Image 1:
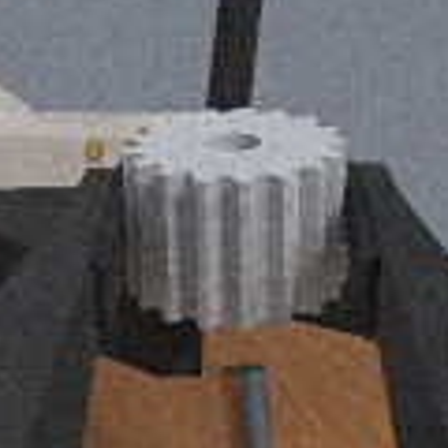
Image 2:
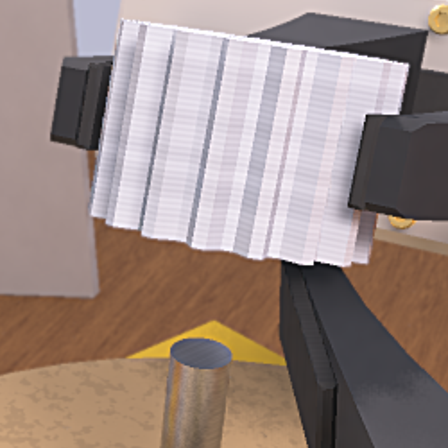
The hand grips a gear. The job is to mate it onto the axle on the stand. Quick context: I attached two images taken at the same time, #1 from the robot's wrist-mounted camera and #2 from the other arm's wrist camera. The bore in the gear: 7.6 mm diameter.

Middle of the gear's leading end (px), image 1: (236, 280)
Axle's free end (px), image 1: (242, 368)
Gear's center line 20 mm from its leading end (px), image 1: (234, 150)
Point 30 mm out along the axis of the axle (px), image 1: (224, 167)
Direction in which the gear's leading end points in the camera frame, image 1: [0.05, 0.93, 0.36]
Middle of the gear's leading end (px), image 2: (226, 233)
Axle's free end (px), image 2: (201, 353)
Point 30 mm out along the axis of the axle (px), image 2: (229, 105)
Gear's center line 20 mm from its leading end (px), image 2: (260, 52)
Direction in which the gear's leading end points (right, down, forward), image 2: [-0.15, 0.97, 0.20]
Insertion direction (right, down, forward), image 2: [-0.03, 0.88, 0.48]
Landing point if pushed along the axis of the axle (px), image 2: (214, 340)
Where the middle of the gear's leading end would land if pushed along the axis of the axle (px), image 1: (244, 373)
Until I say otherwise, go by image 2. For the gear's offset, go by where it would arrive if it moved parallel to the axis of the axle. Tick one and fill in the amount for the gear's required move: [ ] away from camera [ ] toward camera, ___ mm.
Toward camera, 3.2 mm
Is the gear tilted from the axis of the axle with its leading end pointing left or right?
Left
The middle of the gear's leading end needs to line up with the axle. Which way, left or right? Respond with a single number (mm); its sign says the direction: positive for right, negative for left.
-1.3
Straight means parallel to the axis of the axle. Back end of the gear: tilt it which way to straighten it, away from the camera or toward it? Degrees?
Toward the camera, 18°
